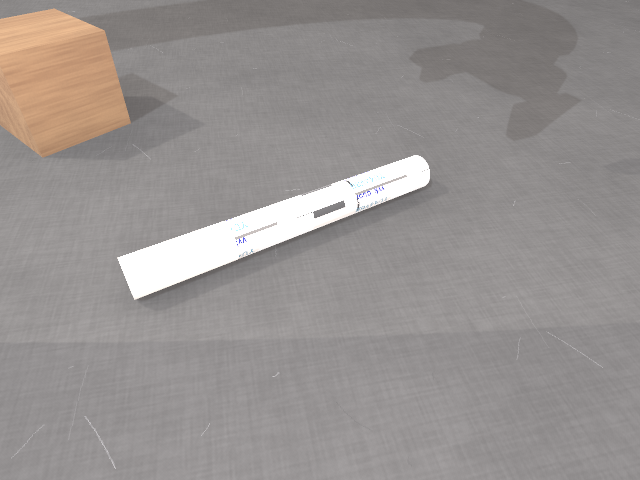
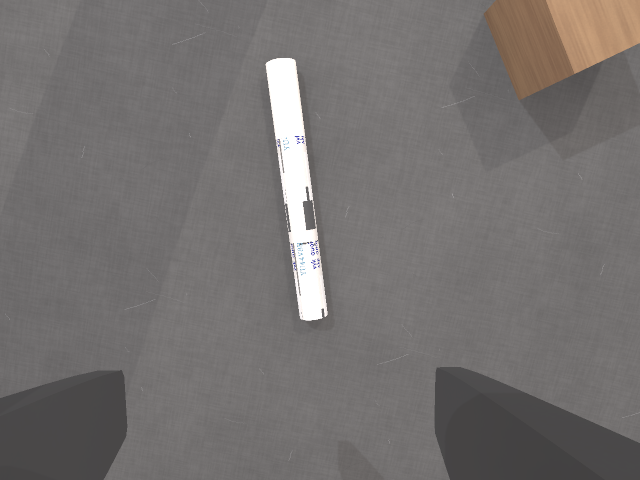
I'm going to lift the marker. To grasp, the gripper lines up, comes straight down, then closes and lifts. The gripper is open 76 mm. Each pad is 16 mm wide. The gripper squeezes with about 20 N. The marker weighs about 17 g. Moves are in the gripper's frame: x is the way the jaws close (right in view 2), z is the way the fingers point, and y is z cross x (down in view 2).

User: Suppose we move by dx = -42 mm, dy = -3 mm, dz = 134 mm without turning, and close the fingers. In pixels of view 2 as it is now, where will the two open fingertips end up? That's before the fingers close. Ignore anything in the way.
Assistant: (161, 280) and (295, 278)

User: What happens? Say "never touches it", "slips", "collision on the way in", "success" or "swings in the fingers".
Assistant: collision on the way in
